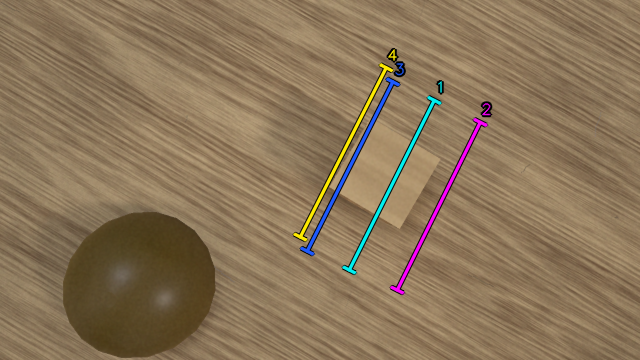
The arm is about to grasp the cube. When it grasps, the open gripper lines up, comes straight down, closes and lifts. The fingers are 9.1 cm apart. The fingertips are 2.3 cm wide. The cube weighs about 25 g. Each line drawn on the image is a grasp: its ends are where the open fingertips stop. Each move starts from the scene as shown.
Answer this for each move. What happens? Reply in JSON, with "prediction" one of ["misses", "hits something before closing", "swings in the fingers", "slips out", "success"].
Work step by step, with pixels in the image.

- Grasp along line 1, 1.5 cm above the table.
Open fingertips: (349, 270) and (434, 100)
Way in: clear.
The fingers overlap it by 2.0 cm from their tips.
Width at the pads: 3.5 cm
Once gripped, the pads press on it head-on.
Weight: about 25 g
Center of mass: (379, 175), 1.0 cm horizontally from the middle of where it's gripped
The pads can hold that.
Answer: {"prediction": "success"}

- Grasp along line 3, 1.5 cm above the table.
Open fingertips: (307, 251) and (392, 81)
Way in: clear.
The fingers overlap it by 2.0 cm from their tips.
Width at the pads: 3.4 cm
Once gripped, the pads press on it head-on.
Weight: about 25 g
Center of mass: (379, 175), 1.3 cm horizontally from the middle of where it's gripped
The pads can hold that.
Answer: {"prediction": "success"}

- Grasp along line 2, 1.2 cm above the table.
Open fingertips: (397, 290) and (480, 122)
Way in: clear.
Between the pads: nothing. They close 0.3 cm to the side of it.
Answer: {"prediction": "misses"}
